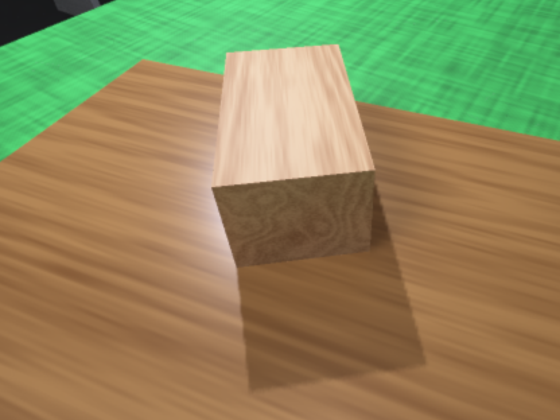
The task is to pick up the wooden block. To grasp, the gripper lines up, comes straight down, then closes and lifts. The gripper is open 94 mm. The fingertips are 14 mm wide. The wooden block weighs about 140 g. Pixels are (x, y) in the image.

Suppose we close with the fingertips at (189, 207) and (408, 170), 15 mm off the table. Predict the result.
It's held firmly, and lifts cleanly.
